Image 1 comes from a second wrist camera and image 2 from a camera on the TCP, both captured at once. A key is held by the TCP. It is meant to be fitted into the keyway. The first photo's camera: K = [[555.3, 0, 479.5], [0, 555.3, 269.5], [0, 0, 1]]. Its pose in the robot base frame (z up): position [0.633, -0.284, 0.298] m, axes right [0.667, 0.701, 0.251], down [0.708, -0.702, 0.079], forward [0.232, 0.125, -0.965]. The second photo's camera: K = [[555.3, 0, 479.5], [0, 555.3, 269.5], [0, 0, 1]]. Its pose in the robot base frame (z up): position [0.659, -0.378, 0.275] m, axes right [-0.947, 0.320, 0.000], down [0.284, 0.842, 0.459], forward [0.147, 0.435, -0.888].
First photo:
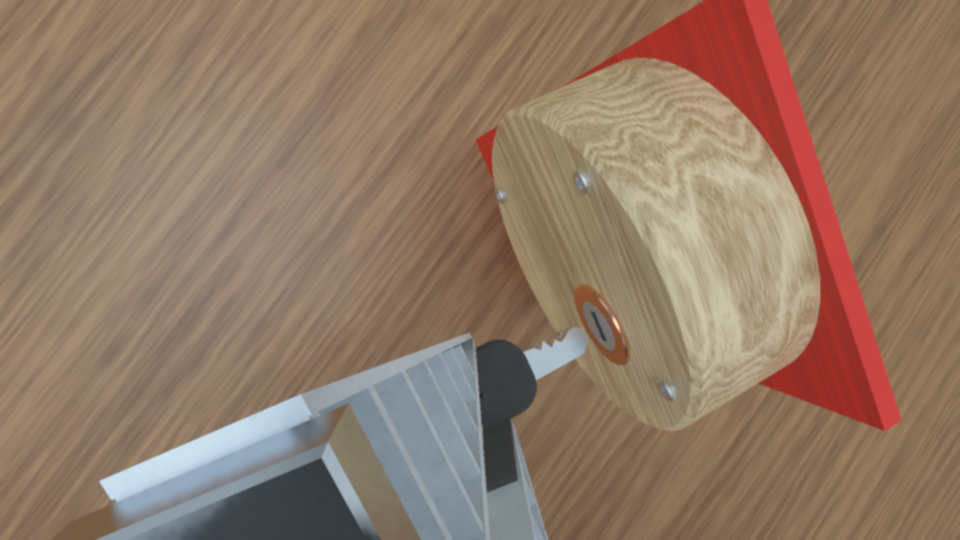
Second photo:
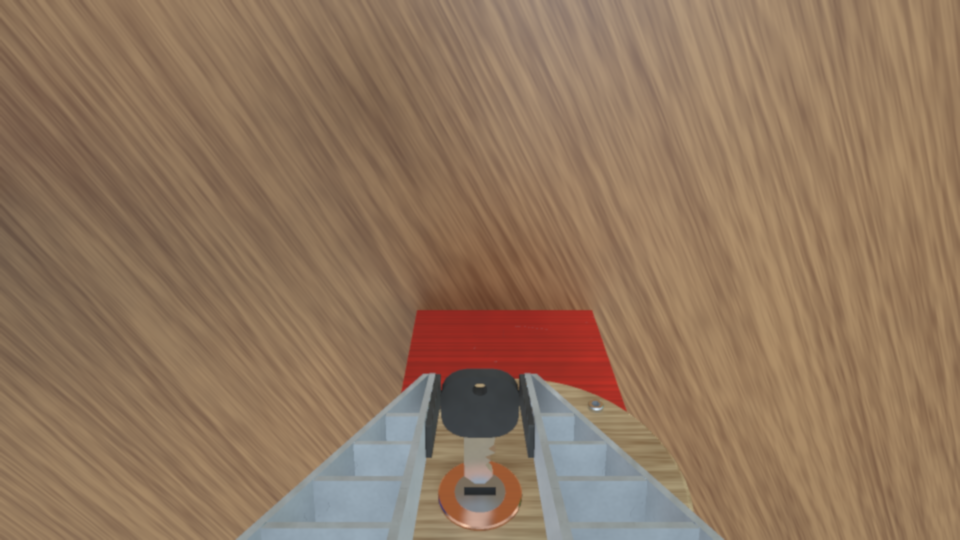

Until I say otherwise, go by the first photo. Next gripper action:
It's lined up and straight, so push it straight in.
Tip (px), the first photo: (585, 333)
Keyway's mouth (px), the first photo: (598, 326)
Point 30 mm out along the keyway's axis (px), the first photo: (503, 378)
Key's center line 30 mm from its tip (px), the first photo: (489, 385)
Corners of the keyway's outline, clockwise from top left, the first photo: (589, 310), (594, 312), (607, 342), (602, 339)
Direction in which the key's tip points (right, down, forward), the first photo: [0.88, -0.44, 0.20]
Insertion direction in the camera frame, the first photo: [0.88, -0.44, 0.19]
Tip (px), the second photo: (480, 480)
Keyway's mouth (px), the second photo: (480, 491)
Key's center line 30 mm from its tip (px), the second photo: (479, 399)
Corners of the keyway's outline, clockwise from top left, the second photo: (464, 487), (495, 487), (496, 495), (463, 495)
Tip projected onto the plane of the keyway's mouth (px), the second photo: (480, 490)
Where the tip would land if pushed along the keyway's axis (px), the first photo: (598, 326)
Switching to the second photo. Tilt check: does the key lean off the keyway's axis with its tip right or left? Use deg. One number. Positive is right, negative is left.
0
